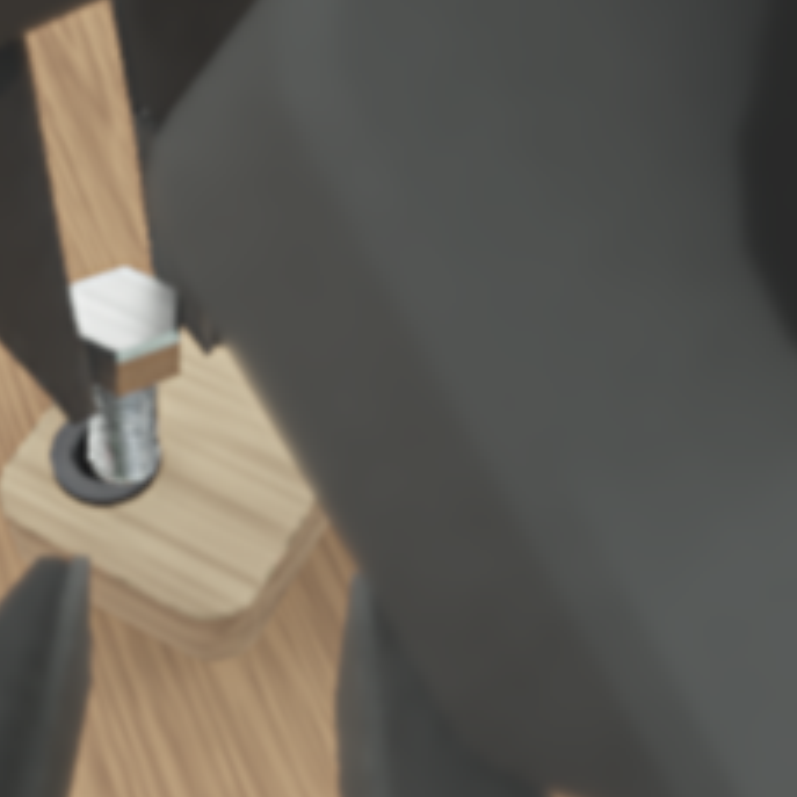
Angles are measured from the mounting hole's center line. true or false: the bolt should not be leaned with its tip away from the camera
false

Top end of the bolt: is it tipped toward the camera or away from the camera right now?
away

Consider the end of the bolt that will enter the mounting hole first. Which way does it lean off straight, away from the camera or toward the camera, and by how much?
Toward the camera, 8°

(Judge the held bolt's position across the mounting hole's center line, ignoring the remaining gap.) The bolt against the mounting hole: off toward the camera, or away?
toward the camera

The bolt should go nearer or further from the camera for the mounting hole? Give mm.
Further, 18.7 mm.

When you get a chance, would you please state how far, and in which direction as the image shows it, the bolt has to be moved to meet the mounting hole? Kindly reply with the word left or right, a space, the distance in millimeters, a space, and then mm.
left 2.9 mm

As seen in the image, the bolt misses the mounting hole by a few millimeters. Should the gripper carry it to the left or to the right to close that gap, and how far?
To the left, 2.9 mm

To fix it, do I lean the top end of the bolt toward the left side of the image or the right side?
Left side

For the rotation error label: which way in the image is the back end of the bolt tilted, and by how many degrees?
Right, 7°
